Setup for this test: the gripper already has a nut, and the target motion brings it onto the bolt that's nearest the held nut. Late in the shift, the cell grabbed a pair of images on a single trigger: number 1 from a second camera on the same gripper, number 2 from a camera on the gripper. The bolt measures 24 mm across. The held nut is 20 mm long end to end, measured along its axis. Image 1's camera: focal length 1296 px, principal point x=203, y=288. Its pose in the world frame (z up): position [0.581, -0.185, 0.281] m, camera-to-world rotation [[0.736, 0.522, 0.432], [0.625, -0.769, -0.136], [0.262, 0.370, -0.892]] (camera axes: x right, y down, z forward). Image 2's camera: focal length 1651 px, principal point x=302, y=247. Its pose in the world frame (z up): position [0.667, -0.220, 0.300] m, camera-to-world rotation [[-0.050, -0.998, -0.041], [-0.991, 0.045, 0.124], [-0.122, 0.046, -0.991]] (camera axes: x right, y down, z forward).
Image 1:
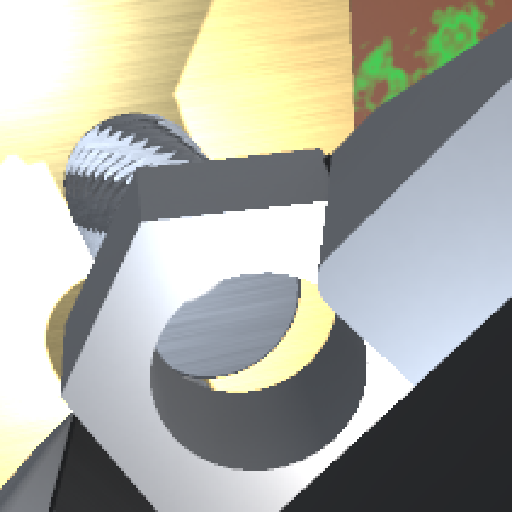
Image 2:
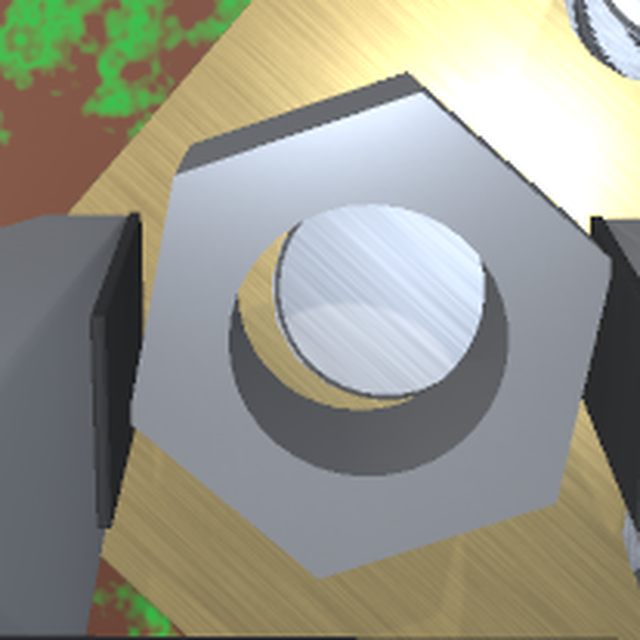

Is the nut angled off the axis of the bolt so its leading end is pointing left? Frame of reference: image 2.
yes
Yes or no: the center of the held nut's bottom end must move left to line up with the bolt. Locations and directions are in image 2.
no
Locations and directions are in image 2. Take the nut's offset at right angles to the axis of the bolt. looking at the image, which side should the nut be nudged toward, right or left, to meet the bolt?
right
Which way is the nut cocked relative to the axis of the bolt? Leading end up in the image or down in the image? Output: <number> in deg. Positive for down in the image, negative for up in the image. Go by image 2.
-8
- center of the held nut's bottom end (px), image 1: x=240, y=304
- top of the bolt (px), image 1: x=218, y=300
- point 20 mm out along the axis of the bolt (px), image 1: x=265, y=365
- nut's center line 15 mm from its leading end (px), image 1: x=254, y=354
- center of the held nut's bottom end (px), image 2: x=361, y=291
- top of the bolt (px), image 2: x=385, y=288
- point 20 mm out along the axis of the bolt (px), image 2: x=369, y=304
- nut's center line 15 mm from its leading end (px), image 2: x=366, y=327
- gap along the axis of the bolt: 5.2 mm
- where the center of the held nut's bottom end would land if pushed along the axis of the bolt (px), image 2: x=365, y=287
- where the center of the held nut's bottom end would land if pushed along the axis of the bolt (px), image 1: x=229, y=289
